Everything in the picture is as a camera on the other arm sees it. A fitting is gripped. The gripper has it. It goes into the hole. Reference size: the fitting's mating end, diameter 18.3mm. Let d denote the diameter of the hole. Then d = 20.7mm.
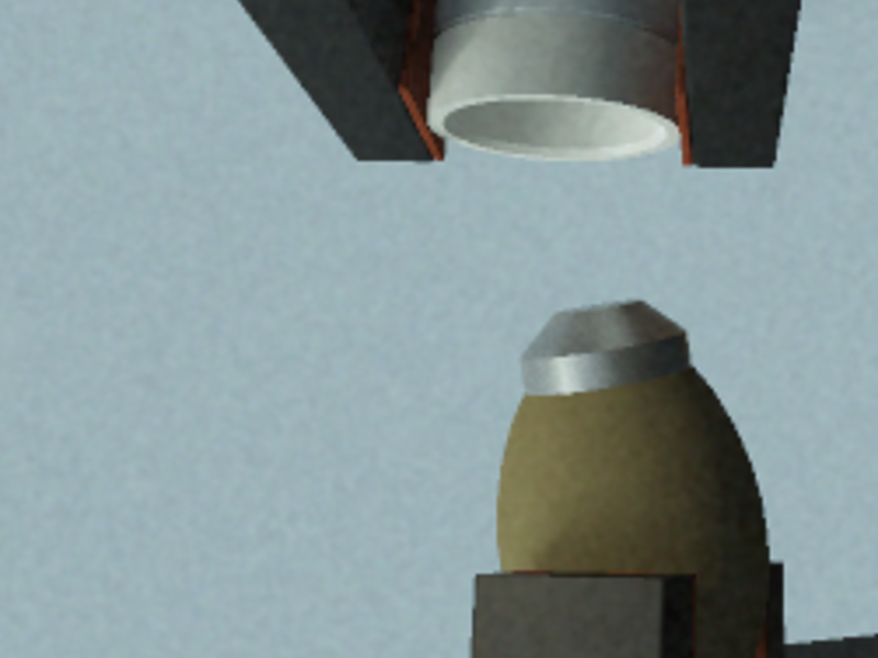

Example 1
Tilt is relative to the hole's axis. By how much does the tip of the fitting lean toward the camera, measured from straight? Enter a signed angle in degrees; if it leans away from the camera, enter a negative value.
11°
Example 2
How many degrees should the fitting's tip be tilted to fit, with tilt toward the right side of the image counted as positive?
12°
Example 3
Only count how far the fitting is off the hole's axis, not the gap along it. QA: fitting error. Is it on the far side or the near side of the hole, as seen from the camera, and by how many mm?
Far side, 15 mm
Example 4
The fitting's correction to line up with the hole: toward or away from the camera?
Toward
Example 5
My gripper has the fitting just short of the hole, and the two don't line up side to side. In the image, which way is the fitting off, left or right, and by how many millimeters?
Right, 5 mm
